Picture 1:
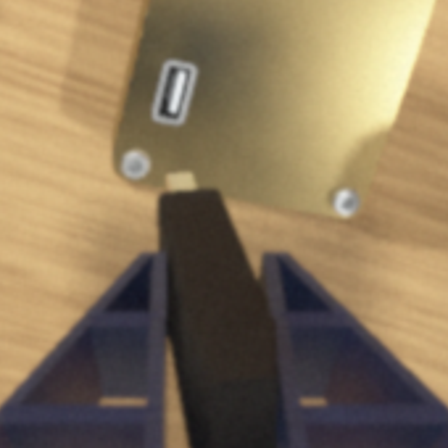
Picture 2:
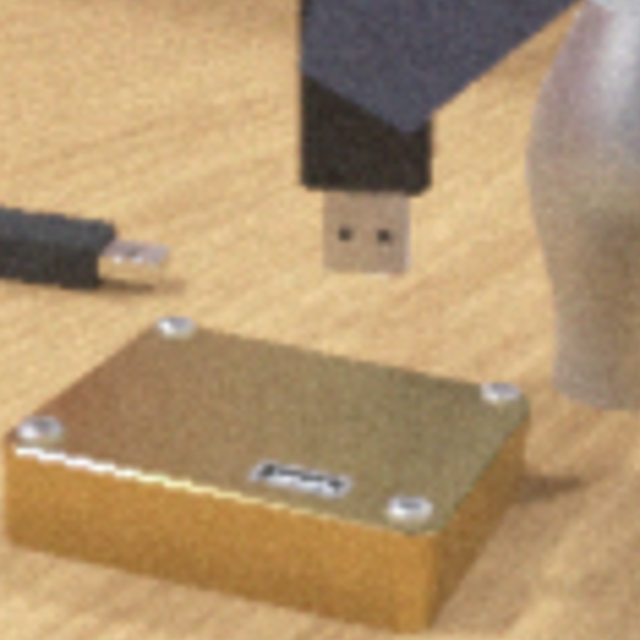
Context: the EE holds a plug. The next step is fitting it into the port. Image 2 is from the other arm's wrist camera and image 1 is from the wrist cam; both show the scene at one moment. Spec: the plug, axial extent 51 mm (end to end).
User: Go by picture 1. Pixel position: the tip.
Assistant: (179, 203)
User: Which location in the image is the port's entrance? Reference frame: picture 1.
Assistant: (174, 93)
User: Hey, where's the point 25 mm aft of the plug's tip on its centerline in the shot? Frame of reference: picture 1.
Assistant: (202, 286)
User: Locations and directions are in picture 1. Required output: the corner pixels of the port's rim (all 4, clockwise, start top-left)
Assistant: (169, 65), (191, 69), (178, 120), (156, 116)
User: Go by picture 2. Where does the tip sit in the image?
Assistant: (365, 271)
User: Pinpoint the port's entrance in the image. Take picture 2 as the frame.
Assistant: (300, 479)
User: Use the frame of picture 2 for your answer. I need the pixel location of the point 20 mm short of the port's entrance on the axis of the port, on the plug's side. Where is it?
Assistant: (309, 353)
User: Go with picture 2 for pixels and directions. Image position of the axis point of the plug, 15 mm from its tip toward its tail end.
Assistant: (367, 163)
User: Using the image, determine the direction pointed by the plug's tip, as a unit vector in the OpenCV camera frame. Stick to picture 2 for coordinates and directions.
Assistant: [-0.05, 0.89, 0.45]
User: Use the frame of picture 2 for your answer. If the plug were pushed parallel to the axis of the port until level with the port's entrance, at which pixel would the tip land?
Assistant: (348, 489)
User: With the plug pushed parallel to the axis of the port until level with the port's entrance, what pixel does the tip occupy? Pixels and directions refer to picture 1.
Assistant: (167, 123)
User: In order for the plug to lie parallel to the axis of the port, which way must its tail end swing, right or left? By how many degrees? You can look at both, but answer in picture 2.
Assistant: 4° right
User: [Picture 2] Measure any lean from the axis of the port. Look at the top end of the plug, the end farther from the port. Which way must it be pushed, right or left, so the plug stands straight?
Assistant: Right
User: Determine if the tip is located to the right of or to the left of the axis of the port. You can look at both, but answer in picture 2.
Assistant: right
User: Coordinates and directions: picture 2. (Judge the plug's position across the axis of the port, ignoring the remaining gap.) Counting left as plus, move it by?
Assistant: 7.2 mm
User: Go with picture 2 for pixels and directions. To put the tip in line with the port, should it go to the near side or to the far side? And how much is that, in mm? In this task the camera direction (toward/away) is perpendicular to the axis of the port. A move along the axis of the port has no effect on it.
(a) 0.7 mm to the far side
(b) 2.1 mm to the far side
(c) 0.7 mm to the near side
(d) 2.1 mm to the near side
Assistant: b
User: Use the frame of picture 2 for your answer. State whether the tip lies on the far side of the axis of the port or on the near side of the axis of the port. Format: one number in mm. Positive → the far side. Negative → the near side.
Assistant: -2.1
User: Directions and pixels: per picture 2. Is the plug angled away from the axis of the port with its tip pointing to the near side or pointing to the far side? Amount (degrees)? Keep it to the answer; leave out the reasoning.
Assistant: 4° to the near side
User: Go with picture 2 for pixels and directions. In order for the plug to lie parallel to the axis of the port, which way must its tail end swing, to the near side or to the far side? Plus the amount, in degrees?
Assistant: 4° to the near side
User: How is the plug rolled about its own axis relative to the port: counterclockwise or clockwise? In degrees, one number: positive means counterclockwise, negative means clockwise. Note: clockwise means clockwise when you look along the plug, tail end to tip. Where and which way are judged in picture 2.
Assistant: 14
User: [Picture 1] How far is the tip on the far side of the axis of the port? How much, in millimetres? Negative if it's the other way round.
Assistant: 7.0
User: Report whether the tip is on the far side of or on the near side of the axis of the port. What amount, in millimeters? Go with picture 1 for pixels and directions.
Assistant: 7.0 mm to the far side
